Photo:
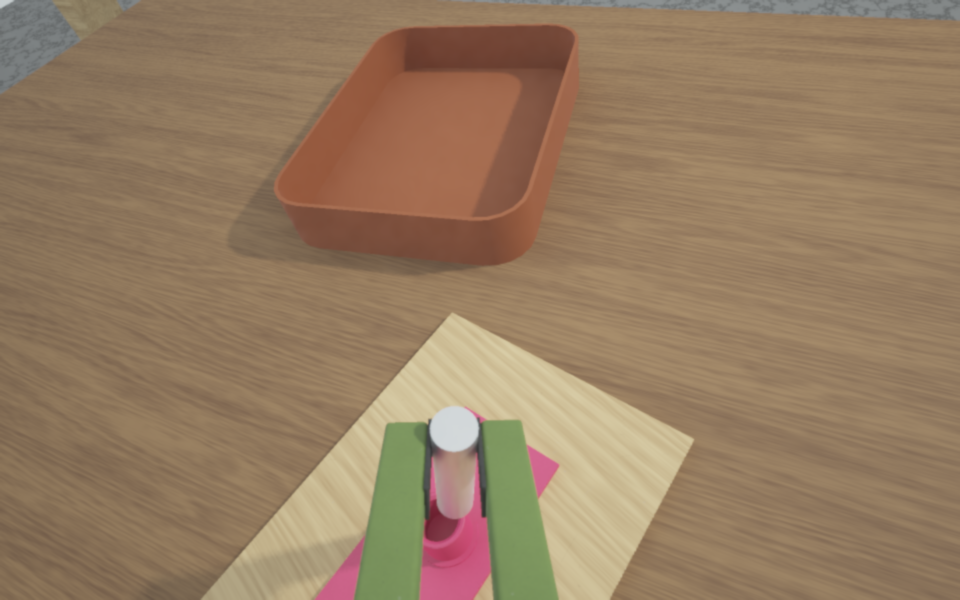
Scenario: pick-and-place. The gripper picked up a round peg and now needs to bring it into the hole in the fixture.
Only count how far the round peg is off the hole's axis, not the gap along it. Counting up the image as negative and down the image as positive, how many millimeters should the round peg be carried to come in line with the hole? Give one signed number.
+2 mm

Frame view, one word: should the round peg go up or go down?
down

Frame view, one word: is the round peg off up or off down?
up

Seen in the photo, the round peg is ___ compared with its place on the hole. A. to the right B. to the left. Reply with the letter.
A

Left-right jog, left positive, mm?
9 mm

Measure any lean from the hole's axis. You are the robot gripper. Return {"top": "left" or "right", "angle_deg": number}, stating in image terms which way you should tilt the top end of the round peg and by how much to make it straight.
{"top": "left", "angle_deg": 10}

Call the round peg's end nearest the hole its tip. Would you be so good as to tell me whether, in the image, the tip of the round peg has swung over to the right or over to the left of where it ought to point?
It has swung 10° over to the left.

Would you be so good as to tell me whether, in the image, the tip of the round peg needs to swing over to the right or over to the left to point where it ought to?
It needs to swing 10° over to the right.
